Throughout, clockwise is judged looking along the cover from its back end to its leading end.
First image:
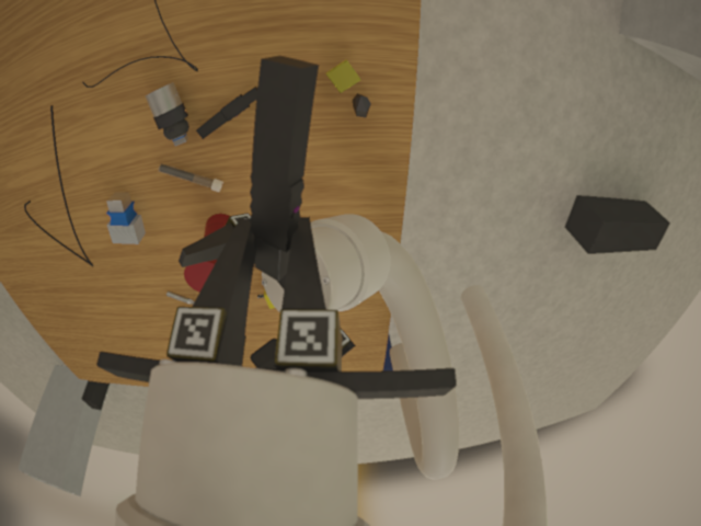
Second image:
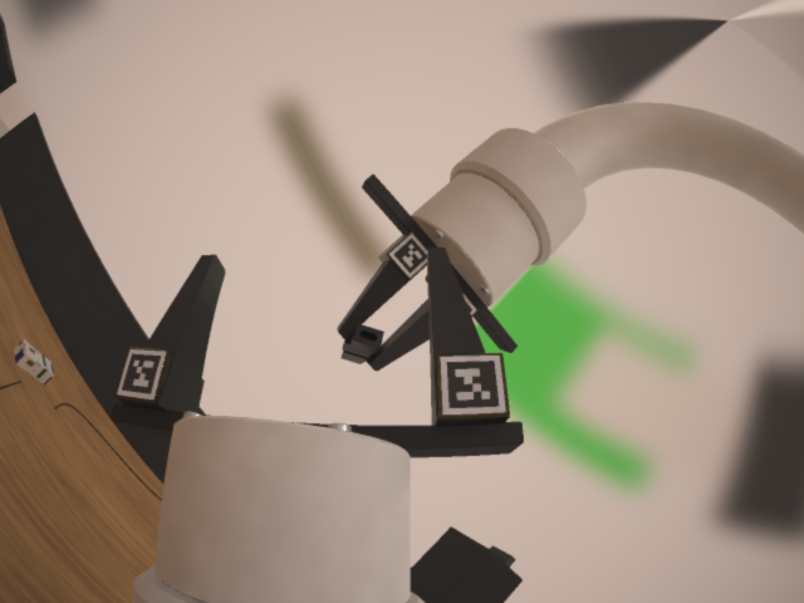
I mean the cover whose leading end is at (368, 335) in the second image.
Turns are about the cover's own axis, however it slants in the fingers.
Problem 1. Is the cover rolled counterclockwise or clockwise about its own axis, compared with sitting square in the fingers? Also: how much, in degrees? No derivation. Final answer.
Clockwise, 28°
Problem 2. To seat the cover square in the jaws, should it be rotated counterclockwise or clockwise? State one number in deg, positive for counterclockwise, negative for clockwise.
+28
